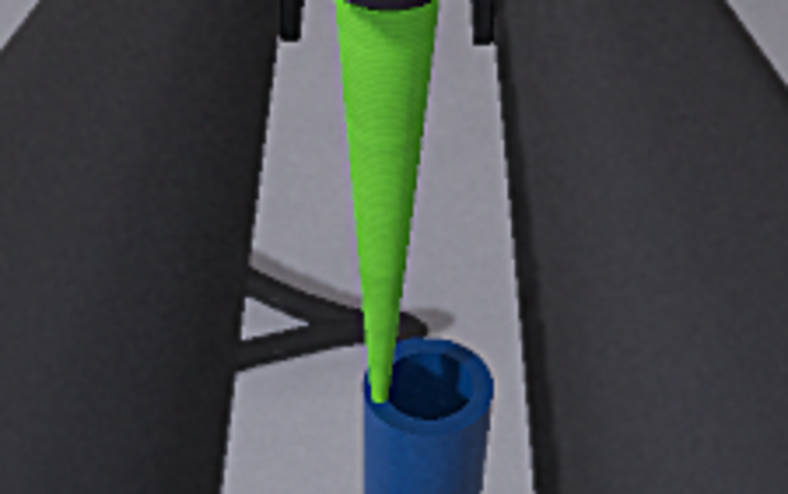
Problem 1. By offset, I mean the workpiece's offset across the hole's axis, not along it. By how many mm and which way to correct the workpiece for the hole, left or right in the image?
4.8 mm right
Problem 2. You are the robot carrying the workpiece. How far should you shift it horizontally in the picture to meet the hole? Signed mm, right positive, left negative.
+4.8 mm
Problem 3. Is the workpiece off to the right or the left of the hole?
It's off to the left.
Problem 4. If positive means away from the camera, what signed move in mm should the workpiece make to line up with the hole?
+1.7 mm
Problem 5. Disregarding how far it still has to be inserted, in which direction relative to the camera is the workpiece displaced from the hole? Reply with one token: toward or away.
toward
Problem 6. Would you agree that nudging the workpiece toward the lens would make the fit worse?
Yes
